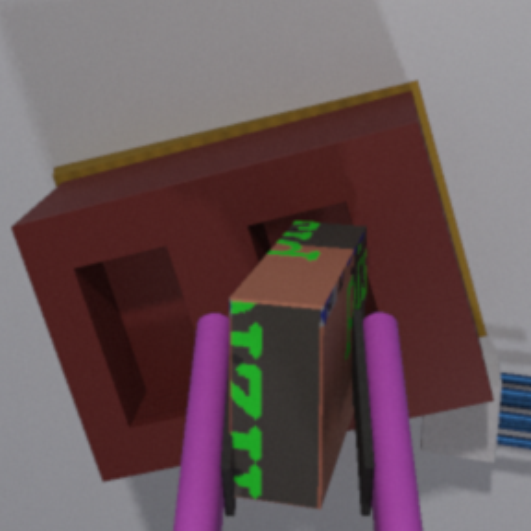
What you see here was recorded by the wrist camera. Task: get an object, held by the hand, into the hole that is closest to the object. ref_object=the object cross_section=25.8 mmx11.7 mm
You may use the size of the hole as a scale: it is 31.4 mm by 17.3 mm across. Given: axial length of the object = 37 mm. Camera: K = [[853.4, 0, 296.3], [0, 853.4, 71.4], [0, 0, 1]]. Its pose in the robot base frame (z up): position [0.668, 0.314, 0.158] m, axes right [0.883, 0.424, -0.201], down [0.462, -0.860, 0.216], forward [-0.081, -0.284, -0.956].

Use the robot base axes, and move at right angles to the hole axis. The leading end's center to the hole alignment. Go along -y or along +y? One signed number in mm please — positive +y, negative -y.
-2.4

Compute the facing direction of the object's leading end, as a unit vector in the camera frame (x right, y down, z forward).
[0.22, -0.09, 0.97]

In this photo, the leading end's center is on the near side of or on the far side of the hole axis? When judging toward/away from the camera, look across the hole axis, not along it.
near side

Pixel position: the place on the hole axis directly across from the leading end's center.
(320, 310)

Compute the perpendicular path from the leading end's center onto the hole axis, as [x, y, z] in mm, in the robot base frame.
[-0.6, -2.4, 0.2]

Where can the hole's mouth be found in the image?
(322, 298)

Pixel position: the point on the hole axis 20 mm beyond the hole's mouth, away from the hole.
(313, 359)

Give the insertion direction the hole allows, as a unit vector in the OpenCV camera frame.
[0.09, -0.19, 0.98]

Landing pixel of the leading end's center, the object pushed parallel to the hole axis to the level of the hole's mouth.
(331, 288)

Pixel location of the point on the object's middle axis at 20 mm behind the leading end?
(303, 349)

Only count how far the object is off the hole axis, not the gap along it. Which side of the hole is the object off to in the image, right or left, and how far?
Right, 1.4 mm

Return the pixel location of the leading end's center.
(330, 300)

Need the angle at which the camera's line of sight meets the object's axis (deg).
23

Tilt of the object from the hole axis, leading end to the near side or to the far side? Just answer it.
far side

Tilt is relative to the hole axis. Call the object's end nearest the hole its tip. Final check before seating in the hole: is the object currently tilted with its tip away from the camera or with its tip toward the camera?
It is tilted with its tip 4° away from the camera.

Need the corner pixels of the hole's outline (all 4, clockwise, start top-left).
(247, 225), (346, 201), (395, 370), (299, 391)

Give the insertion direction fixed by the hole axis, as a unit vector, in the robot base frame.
[-0.09, -0.08, -0.99]

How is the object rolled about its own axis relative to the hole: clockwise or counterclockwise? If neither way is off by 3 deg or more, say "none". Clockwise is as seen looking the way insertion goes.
clockwise

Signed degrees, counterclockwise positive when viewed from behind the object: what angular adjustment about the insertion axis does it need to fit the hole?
+16

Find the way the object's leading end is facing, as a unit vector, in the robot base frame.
[0.08, -0.10, -0.99]

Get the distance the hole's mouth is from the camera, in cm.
15.0 cm

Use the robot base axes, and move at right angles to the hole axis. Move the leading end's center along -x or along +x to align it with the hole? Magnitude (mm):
0.6 mm -x
